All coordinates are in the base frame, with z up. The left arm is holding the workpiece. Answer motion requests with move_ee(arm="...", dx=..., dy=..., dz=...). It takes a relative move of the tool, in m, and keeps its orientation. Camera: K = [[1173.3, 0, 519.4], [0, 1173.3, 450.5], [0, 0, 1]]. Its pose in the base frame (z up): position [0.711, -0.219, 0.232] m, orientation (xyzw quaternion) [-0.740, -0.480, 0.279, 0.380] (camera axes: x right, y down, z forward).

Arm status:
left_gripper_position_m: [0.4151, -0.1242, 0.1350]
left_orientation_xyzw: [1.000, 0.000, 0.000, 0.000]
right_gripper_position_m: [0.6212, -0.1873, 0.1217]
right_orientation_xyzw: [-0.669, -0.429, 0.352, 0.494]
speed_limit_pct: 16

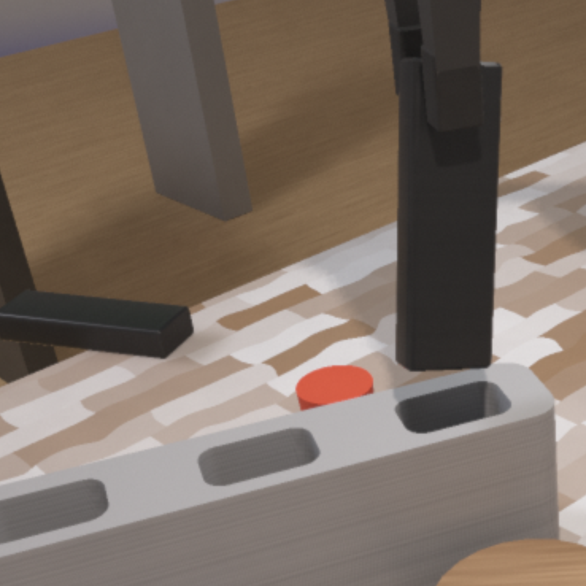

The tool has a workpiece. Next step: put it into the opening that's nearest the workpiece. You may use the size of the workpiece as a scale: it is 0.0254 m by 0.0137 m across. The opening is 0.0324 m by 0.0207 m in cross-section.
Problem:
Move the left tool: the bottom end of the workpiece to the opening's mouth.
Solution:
move_ee(arm="left", dx=-0.0026, dy=0.0025, dz=-0.0156)

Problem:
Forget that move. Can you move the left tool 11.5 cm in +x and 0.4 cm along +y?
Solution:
move_ee(arm="left", dx=0.1150, dy=0.0040, dz=0.0000)
